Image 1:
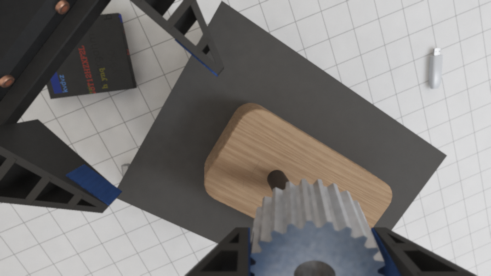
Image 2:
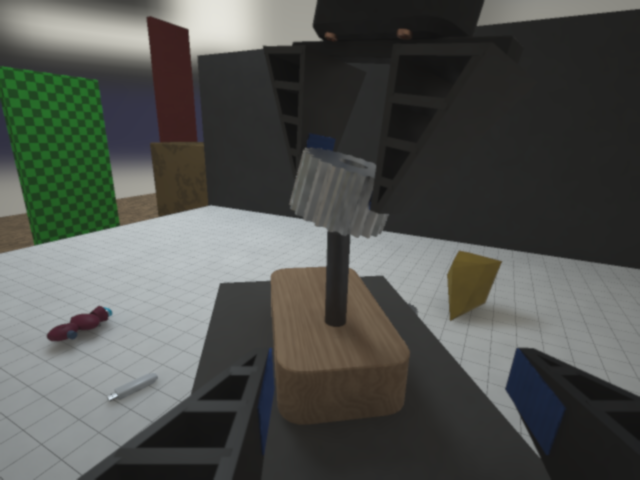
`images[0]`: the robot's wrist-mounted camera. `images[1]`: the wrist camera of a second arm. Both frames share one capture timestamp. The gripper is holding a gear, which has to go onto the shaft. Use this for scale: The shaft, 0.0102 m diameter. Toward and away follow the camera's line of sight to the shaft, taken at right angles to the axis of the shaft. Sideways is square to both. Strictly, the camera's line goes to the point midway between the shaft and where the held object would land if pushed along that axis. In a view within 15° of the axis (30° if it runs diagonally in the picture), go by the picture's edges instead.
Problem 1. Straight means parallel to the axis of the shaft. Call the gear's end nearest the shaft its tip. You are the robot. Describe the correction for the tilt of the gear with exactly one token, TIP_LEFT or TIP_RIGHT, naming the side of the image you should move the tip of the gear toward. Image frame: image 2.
TIP_RIGHT
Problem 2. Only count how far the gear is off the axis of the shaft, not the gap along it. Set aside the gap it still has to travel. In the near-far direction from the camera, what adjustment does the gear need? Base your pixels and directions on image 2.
Move it farther from the camera.
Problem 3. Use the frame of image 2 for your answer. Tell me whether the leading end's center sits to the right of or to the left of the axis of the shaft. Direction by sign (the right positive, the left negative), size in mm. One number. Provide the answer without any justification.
-1.5
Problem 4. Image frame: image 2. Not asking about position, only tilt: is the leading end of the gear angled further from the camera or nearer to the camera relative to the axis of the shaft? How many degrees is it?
Further, 5°
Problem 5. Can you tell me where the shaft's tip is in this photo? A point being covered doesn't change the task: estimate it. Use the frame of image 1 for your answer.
[301, 221]
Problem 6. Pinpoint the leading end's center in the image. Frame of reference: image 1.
[308, 226]
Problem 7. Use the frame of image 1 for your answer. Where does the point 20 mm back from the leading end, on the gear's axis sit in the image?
[313, 268]
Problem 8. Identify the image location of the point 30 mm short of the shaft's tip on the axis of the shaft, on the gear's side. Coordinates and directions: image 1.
[333, 274]
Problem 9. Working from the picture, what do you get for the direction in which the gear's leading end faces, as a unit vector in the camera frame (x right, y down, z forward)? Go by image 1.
[0.10, -0.37, 0.92]
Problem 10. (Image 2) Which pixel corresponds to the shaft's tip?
[339, 231]
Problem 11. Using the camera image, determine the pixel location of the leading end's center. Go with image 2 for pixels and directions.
[336, 216]
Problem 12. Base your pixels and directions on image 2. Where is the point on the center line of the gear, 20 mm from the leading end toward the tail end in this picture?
[350, 170]
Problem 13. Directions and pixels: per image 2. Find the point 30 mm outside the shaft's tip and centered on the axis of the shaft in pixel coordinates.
[341, 160]
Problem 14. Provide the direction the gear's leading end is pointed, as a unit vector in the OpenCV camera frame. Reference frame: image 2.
[-0.27, 0.88, 0.38]
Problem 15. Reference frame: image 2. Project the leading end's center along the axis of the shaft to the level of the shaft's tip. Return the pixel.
[335, 232]
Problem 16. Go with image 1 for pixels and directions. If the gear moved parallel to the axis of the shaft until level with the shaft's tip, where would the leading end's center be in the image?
[301, 216]
